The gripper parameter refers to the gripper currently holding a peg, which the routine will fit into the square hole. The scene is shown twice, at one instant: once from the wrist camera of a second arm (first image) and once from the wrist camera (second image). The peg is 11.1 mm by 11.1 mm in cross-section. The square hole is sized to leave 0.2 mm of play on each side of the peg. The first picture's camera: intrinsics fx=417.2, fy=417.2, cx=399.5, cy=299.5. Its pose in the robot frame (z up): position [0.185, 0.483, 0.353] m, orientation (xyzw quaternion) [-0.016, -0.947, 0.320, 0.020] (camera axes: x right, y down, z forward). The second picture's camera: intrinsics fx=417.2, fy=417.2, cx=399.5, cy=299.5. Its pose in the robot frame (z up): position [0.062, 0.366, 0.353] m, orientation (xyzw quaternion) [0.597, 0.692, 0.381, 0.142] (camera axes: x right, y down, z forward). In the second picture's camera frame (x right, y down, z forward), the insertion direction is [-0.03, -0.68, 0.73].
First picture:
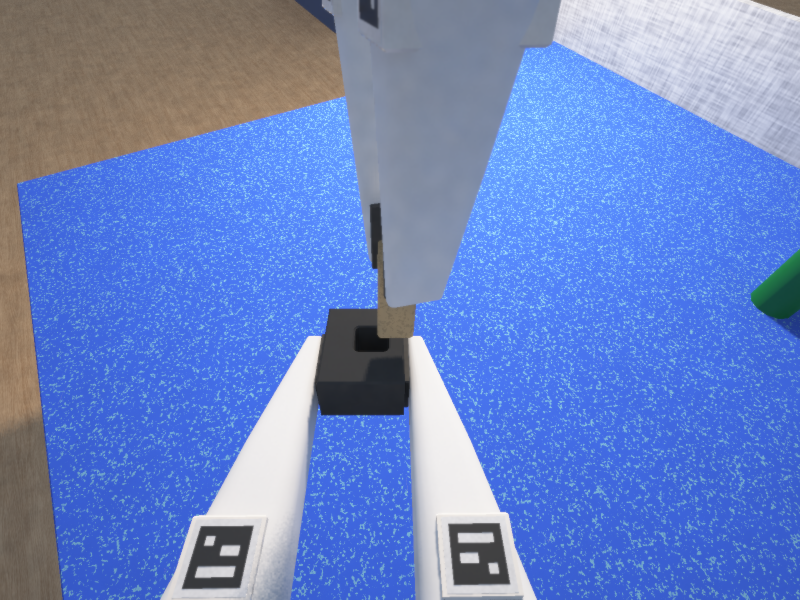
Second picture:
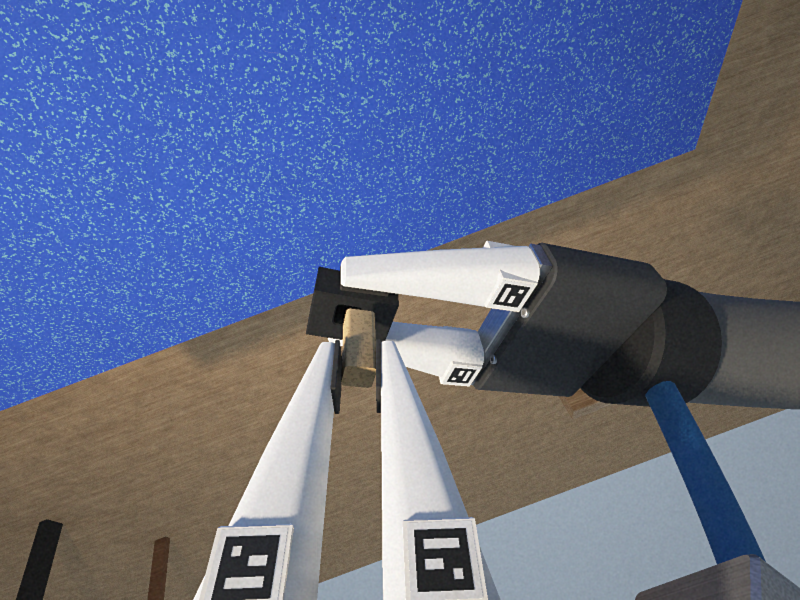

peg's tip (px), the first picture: (395, 325)
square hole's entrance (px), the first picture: (371, 338)
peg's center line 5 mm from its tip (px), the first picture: (395, 313)
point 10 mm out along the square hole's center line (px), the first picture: (370, 315)
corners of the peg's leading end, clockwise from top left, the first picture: (377, 313), (411, 313), (413, 337), (377, 338)
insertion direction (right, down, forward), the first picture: [-0.02, 0.78, 0.63]
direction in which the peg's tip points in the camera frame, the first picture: [-0.04, 0.75, 0.66]
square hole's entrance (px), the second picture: (348, 316)
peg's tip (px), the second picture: (358, 320)
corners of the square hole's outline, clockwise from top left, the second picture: (337, 304), (365, 309), (359, 328), (332, 323)
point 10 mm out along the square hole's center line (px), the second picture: (347, 334)
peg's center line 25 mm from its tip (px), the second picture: (358, 369)
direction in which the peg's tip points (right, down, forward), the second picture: [-0.07, -0.67, 0.74]
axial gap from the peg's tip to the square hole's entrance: 9 mm
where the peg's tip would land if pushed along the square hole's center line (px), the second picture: (359, 305)
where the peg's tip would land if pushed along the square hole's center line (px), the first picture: (394, 344)

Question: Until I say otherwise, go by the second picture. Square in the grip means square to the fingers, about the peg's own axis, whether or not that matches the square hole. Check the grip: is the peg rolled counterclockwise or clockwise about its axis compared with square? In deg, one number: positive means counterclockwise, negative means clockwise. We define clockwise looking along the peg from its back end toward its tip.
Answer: -13

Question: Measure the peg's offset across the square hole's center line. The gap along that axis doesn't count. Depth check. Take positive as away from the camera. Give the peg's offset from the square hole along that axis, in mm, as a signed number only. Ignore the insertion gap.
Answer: -7

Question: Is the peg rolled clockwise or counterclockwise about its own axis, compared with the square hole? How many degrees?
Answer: counterclockwise, 2°

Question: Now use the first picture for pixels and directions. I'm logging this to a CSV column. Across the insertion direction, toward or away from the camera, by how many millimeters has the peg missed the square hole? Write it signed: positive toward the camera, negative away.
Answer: 3

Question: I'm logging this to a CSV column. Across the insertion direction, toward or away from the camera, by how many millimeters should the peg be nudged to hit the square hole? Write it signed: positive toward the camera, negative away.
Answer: -3
